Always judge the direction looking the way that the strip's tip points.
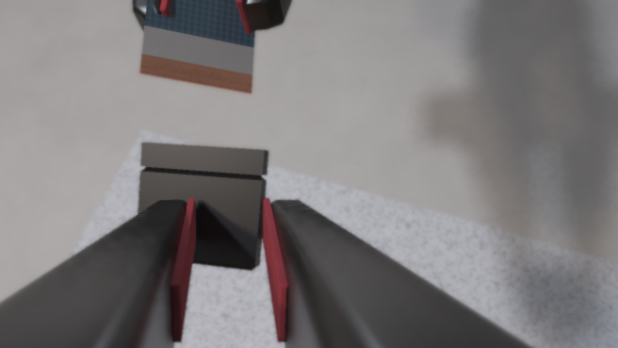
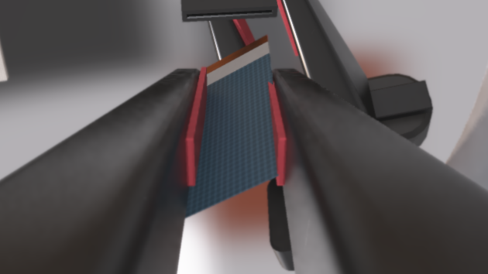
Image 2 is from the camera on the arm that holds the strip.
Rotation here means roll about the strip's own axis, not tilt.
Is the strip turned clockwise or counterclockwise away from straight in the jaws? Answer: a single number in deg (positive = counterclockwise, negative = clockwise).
31

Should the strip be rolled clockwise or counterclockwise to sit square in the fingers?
clockwise
